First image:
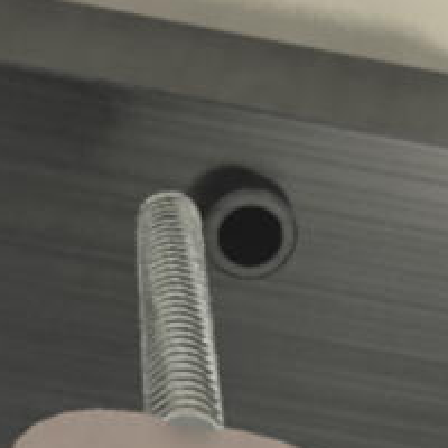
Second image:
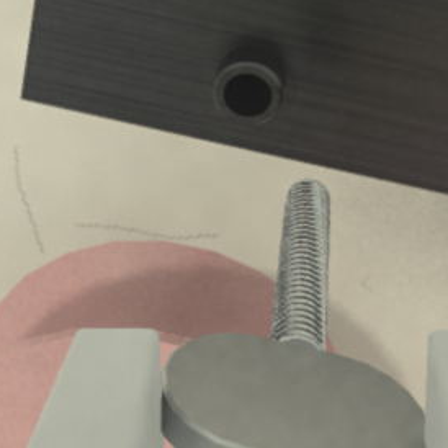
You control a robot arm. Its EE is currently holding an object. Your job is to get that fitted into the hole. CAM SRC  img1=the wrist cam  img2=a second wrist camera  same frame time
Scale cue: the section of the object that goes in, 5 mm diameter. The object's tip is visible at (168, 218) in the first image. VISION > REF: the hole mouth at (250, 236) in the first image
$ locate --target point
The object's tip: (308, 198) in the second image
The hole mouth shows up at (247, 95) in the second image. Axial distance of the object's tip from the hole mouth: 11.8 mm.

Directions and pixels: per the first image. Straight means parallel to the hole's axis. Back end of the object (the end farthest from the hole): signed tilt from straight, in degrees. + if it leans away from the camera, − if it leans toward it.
6°
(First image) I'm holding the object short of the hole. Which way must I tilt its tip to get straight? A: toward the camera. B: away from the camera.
B
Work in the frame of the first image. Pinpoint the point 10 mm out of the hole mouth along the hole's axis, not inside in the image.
(263, 281)
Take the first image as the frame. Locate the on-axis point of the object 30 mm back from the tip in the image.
(185, 438)
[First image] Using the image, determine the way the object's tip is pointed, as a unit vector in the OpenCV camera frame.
[-0.02, -0.34, 0.94]
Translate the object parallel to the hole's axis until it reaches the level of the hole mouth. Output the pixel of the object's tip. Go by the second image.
(313, 144)
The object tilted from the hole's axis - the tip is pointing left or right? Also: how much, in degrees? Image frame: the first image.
Right, 2°
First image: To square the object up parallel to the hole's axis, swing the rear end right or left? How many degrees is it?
Right, 2°
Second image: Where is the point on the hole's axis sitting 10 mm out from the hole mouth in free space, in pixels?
(238, 137)
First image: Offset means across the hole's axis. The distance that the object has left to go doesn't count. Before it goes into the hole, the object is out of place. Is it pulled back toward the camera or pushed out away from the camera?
Pulled back
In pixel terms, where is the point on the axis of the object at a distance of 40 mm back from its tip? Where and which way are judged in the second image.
(291, 428)
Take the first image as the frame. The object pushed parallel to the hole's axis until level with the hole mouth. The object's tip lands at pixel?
(160, 168)
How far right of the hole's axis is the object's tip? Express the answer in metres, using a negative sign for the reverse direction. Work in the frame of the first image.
-0.0063
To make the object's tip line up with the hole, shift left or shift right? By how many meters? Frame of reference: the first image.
Right, 0.0063 m
